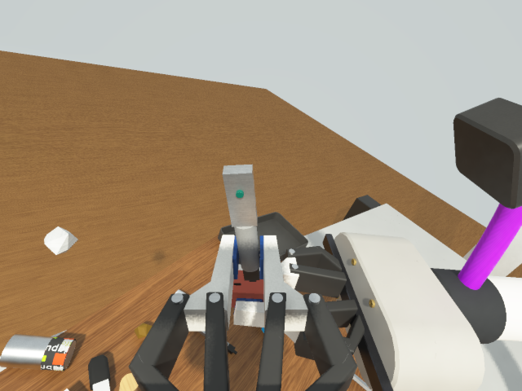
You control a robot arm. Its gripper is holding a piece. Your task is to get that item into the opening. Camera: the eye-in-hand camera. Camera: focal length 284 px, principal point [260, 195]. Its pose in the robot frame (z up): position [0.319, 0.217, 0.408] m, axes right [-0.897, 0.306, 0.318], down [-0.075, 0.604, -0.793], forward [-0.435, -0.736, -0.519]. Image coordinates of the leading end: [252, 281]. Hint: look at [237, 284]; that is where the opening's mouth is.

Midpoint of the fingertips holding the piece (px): [249, 245]
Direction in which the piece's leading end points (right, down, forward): [0.06, 0.76, 0.65]
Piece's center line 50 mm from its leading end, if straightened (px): [258, 213]

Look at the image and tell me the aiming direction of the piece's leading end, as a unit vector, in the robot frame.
[-0.39, 0.00, -0.92]

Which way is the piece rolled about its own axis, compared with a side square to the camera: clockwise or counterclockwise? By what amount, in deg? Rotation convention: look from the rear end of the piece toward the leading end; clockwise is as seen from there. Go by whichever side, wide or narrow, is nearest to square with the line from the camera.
Hard to tell from this view: somewhere between 14° clockwise and 29° counterclockwise. I'd look again from closer, or from another side.

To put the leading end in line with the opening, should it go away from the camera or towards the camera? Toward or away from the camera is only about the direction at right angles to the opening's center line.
Away

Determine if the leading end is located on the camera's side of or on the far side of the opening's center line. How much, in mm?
Camera's side, 6.3 mm

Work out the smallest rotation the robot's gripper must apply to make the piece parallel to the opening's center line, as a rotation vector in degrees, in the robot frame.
[4, -9, -2]

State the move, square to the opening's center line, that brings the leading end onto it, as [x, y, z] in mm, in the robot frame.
[6.4, -9.0, -2.2]

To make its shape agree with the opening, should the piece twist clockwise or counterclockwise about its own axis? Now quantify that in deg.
Unclear from this view: somewhere between 29° clockwise and 14° counterclockwise. I'd look again from closer, or from another side.

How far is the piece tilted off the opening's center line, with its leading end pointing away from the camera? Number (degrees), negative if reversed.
+7

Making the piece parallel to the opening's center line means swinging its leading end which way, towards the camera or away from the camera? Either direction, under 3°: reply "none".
Towards

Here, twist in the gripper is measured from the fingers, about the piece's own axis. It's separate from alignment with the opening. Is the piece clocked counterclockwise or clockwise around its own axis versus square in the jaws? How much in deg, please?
Can't tell exactly from this view: probably between 27° clockwise and 15° counterclockwise. I'd look again from closer, or from another side.

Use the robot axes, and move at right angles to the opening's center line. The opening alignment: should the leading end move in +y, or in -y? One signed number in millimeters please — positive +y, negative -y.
-9.0

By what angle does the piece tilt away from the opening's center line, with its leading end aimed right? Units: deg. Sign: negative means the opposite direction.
+8
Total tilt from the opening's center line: 10°
